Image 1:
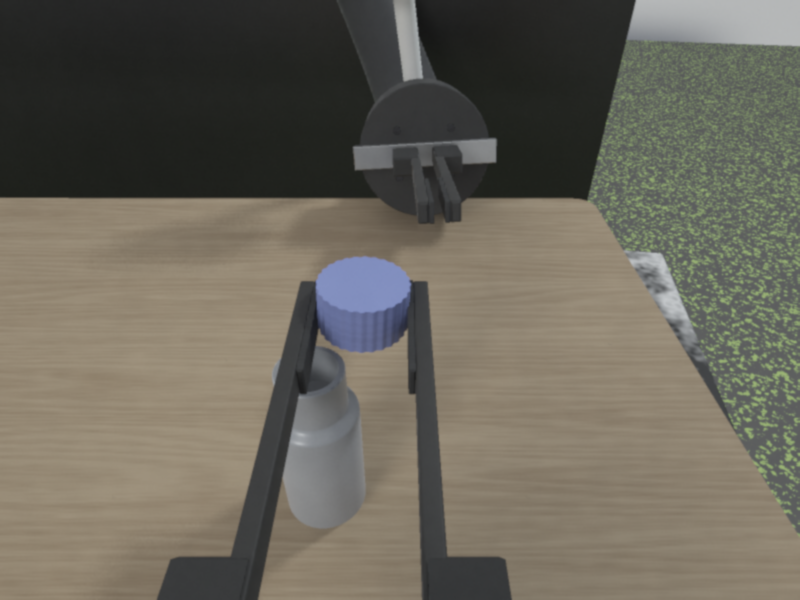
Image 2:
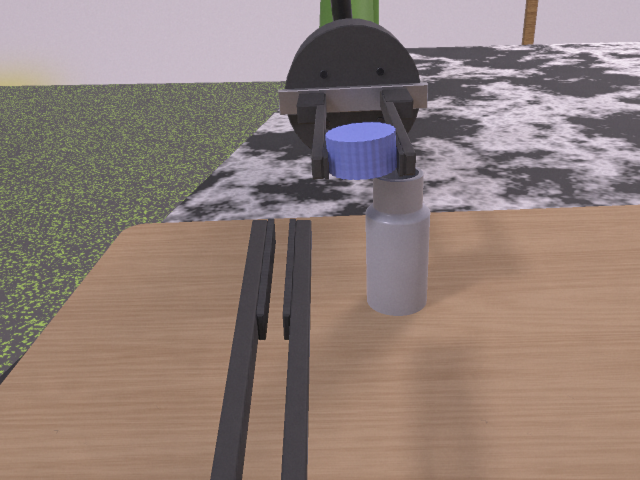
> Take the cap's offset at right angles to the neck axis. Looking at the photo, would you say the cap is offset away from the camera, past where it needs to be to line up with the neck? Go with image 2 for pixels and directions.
No

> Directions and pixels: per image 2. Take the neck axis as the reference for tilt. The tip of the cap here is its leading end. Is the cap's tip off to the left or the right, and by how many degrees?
The right, 3.0°

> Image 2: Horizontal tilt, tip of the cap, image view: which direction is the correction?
Left

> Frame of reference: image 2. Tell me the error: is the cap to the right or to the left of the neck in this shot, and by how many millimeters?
To the left, 15.4 millimeters
